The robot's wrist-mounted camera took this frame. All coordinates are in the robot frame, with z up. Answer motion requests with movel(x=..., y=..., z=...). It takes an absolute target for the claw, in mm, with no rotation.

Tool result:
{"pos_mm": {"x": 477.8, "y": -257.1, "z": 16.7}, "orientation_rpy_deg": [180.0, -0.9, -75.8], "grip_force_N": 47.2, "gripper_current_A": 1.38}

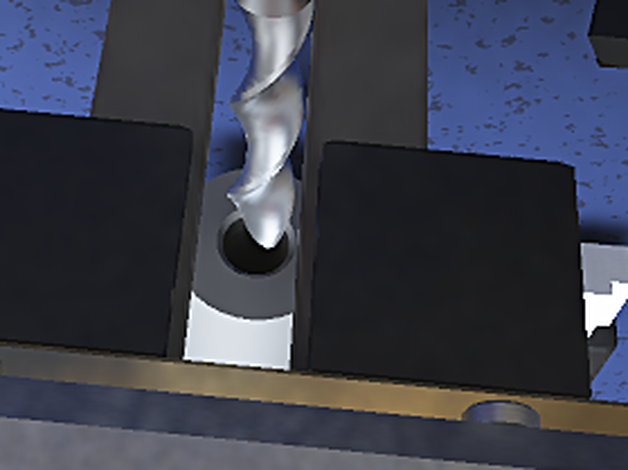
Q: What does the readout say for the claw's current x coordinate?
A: 477.8
